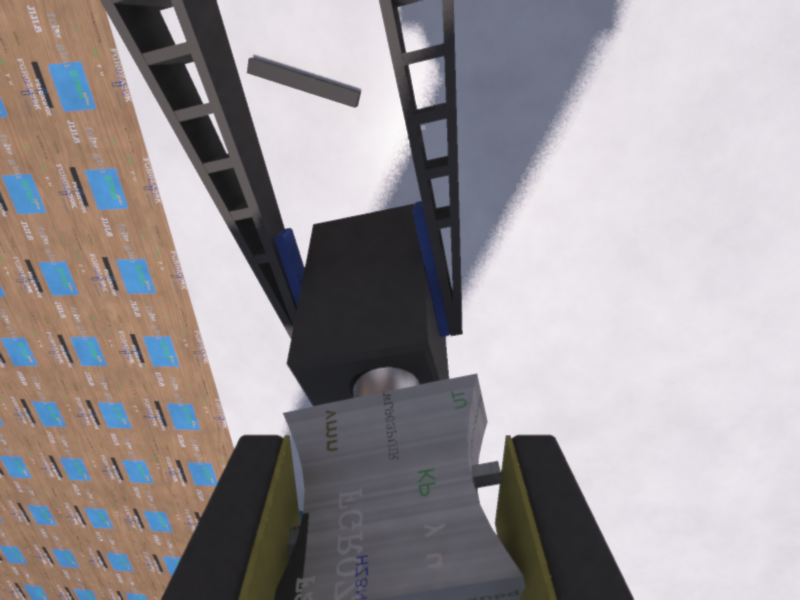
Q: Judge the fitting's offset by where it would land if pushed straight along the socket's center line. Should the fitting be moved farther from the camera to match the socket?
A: Yes
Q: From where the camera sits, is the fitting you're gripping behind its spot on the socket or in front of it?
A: In front
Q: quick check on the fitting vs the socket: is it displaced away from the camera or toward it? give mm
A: toward the camera, 5.5 mm
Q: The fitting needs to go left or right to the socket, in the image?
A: Left
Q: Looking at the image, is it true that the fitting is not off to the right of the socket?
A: No
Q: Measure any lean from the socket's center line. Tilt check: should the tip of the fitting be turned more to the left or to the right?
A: right
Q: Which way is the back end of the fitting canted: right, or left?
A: It's canted right.
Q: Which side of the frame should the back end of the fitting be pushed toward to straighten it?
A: Left
